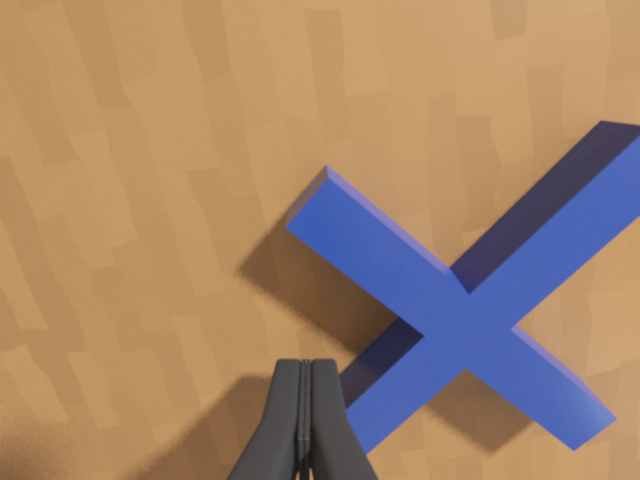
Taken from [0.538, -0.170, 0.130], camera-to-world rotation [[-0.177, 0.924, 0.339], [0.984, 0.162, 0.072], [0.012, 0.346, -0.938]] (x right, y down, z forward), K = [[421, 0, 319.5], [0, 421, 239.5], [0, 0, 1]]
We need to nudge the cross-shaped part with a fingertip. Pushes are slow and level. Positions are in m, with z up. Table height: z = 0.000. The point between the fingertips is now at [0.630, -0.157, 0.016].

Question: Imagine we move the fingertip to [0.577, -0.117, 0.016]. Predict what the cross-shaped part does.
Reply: It slides, and turns clockwise by about 25° (seen from above).
